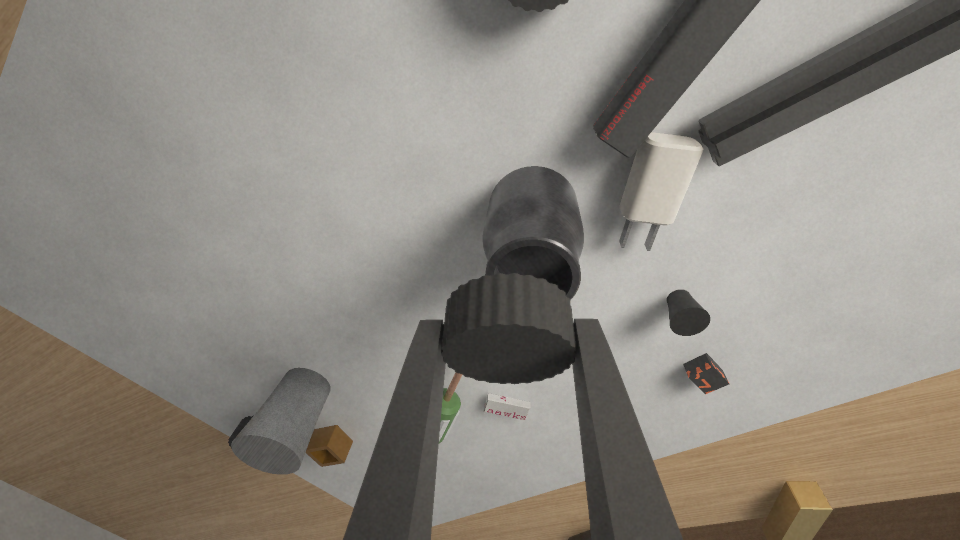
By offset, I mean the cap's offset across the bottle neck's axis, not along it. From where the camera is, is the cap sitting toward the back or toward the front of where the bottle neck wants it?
front
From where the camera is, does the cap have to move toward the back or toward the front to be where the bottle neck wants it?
back
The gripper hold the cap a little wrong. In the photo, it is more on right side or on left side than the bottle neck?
Left side
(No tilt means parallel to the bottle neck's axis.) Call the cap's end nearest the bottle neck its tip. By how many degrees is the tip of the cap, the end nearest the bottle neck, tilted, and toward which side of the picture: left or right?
3° to the left
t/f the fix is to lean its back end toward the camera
true
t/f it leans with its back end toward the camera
false
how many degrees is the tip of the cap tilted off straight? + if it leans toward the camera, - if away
+18°
